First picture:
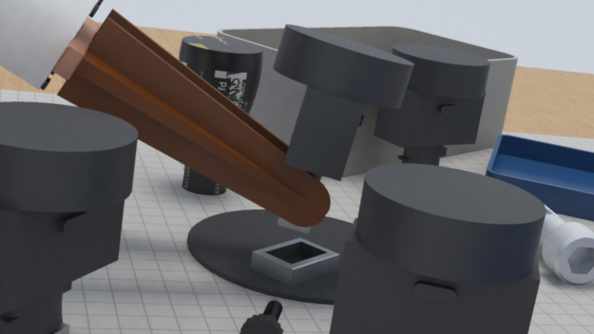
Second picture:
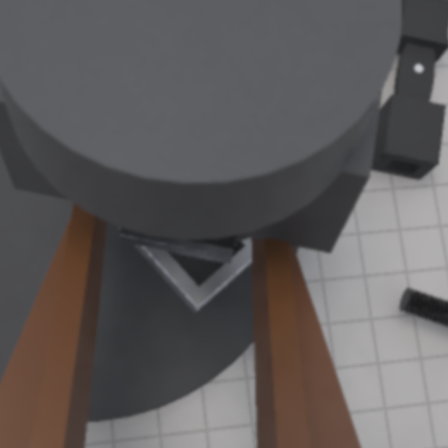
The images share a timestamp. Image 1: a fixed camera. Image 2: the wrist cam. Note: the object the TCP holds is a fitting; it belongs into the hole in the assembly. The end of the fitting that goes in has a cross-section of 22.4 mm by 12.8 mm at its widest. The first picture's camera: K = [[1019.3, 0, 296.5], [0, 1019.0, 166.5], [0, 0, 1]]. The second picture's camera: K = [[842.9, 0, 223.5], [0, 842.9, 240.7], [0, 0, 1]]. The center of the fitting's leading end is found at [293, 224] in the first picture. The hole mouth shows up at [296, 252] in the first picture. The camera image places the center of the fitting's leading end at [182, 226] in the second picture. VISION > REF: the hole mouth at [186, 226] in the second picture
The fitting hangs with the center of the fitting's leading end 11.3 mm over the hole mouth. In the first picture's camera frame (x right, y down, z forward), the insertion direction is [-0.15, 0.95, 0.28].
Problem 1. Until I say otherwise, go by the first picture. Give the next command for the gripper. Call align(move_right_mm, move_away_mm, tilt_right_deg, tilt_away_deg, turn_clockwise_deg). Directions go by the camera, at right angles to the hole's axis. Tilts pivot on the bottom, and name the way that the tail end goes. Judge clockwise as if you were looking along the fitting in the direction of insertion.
align(3.0, -0.9, -8, -5, 36)
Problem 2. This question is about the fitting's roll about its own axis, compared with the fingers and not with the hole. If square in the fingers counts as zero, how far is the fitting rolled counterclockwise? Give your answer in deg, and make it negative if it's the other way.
-10
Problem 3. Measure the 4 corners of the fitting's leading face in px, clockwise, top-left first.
[280, 213], [308, 221], [307, 235], [277, 226]
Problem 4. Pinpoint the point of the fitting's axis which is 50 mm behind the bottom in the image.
[330, 105]
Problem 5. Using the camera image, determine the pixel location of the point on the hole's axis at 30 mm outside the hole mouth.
[308, 181]
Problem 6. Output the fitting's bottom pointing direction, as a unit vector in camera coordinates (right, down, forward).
[-0.29, 0.94, 0.20]
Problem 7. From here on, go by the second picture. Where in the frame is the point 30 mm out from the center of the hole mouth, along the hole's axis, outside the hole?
[197, 188]
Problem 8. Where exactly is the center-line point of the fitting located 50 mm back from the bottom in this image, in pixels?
[188, 98]
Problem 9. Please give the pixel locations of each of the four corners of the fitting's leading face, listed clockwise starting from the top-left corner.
[139, 189], [239, 210], [227, 263], [125, 242]
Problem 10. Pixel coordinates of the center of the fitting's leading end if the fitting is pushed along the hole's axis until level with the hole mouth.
[179, 238]
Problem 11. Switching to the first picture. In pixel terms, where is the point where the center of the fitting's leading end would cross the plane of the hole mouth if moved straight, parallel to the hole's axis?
[289, 250]
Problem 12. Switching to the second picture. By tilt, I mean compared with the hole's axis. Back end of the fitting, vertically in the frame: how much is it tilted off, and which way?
9°, up
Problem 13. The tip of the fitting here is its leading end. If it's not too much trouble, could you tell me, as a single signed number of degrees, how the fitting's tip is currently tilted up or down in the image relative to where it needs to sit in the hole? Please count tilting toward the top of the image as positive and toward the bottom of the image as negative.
-9°
